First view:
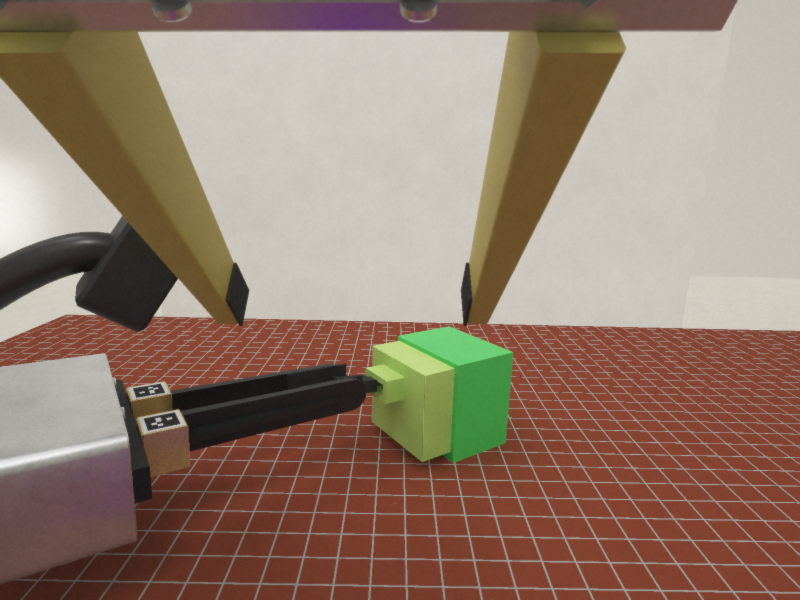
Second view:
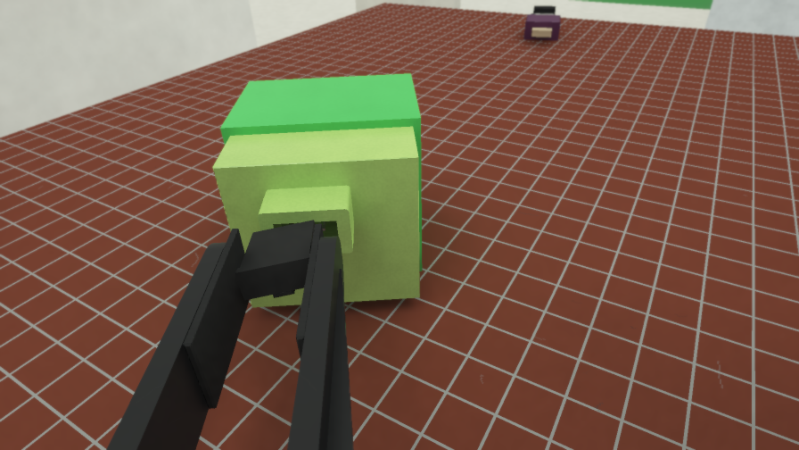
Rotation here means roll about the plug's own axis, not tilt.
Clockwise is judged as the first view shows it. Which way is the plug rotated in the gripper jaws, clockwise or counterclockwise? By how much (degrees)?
counterclockwise, 8.0°
